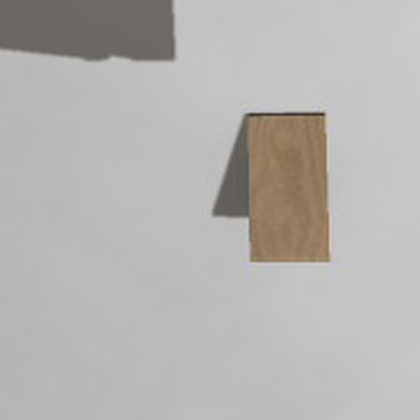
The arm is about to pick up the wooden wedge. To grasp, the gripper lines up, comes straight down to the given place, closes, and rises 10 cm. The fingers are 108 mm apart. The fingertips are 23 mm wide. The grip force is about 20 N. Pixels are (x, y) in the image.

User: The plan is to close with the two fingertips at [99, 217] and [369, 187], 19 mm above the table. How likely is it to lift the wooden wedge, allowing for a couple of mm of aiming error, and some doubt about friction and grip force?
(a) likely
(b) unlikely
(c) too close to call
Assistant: a
